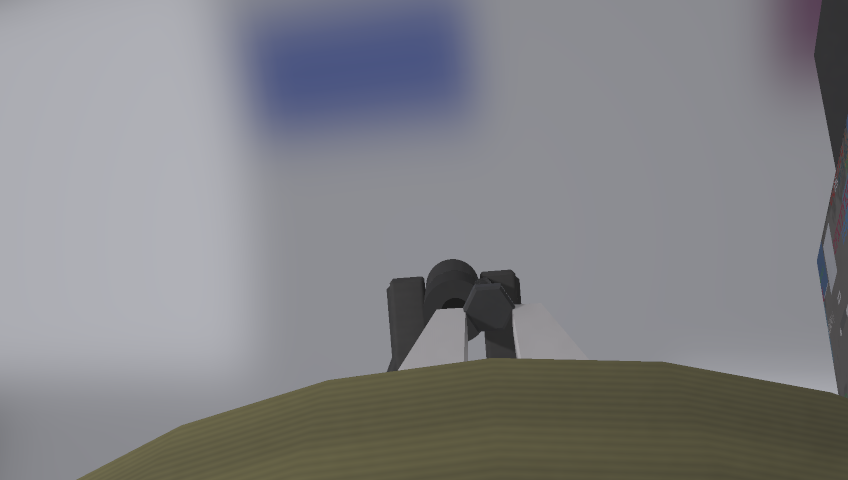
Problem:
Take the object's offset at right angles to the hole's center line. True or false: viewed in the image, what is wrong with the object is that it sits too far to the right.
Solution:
True

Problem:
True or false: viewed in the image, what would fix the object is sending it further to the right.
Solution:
False

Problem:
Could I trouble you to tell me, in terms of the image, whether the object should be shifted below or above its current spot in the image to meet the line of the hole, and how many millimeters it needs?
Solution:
Below, 4.9 mm

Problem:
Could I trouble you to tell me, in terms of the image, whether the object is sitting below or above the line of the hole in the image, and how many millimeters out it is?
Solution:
Above, 4.9 mm
